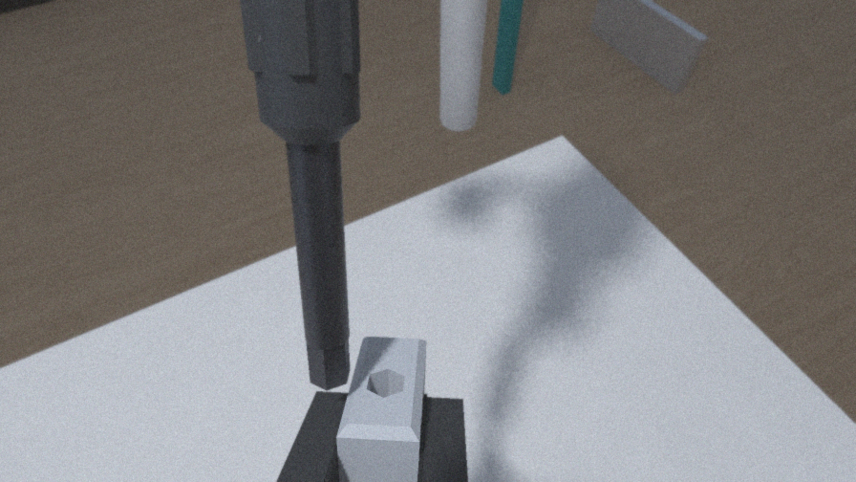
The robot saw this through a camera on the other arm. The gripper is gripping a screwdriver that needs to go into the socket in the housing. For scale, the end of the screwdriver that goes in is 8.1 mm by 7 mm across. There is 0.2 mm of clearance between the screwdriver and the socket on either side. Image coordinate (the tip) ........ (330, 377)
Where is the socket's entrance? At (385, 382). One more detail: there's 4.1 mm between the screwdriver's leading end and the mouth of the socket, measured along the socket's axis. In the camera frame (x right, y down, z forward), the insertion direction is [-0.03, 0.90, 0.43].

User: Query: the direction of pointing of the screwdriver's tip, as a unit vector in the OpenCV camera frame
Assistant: [-0.03, 0.90, 0.43]
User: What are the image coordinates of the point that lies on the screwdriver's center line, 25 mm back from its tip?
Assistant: (322, 264)
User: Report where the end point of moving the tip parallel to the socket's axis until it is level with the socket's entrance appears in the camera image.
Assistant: (331, 394)
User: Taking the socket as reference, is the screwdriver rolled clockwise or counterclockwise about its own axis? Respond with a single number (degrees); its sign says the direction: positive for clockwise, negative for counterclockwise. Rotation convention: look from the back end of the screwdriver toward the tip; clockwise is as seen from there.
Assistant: -2
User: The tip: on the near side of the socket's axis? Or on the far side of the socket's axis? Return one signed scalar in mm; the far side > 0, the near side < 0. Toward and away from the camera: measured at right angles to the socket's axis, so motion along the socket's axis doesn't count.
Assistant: -2
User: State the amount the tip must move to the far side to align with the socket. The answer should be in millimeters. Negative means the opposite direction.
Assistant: 2
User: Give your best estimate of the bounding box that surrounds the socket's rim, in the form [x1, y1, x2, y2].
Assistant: [366, 369, 404, 396]
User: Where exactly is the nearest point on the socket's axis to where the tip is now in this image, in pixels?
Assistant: (385, 366)
